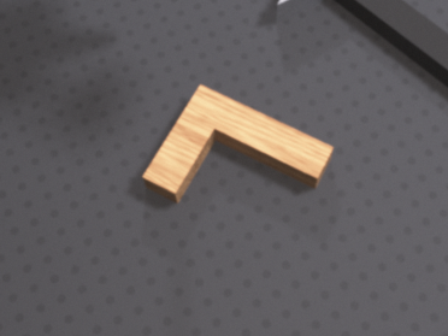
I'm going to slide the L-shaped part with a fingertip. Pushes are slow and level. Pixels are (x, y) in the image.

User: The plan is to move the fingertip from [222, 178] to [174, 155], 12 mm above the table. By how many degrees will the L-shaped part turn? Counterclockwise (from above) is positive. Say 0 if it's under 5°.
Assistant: -14
